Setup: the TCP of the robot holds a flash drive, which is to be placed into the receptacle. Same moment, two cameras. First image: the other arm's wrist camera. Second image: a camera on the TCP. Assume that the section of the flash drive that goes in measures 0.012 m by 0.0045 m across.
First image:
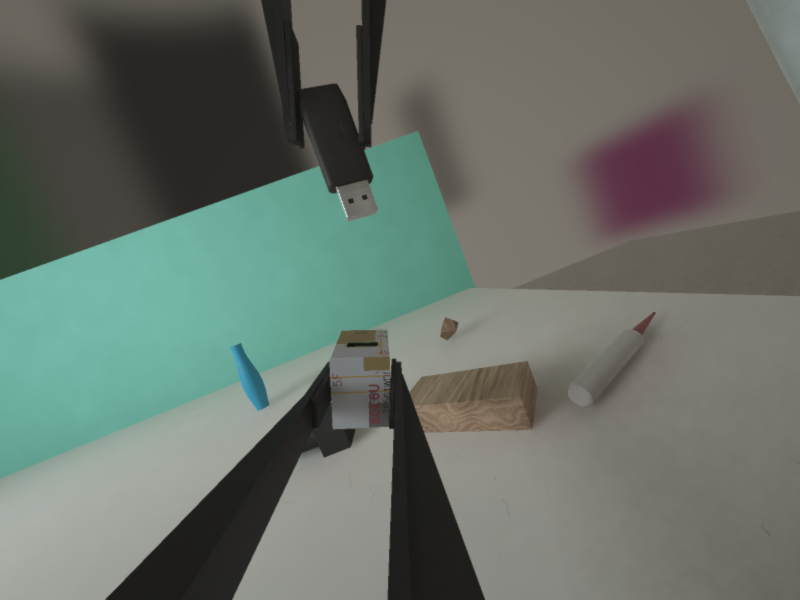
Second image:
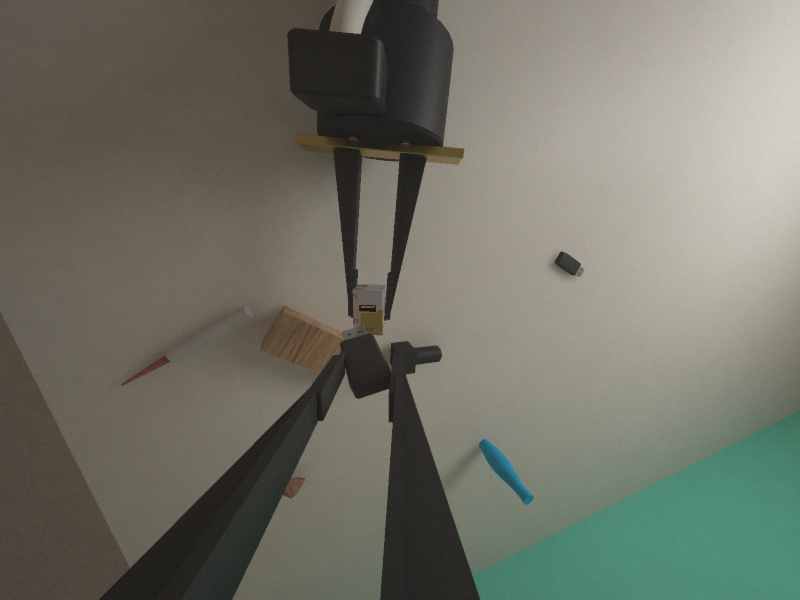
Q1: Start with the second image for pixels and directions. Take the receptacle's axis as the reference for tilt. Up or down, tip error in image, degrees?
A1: Up 10.6°
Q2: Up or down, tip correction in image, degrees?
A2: Down 10.6°
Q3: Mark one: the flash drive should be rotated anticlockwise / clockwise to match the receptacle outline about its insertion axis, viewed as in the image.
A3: clockwise
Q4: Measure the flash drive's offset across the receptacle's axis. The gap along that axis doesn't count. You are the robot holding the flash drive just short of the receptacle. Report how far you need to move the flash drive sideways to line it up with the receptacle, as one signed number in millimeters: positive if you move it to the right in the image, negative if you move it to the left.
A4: +1 mm
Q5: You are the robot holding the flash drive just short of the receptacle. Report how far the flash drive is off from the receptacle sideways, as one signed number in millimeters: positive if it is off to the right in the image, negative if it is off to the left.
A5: -1 mm
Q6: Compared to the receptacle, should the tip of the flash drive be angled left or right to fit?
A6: Right.
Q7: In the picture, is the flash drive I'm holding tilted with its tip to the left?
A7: Yes
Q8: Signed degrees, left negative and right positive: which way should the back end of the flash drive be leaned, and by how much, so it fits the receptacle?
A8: -18.9°
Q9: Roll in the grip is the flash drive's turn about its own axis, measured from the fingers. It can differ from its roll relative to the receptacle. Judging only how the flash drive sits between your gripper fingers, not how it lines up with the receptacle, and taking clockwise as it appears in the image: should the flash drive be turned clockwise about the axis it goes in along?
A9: Yes
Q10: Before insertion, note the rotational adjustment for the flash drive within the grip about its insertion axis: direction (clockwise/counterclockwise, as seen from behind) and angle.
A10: Clockwise, 9.1°
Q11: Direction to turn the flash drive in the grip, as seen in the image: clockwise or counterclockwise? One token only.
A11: clockwise
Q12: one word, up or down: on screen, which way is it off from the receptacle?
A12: down
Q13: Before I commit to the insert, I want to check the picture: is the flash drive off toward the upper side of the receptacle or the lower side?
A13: It's off toward the lower side in the picture.
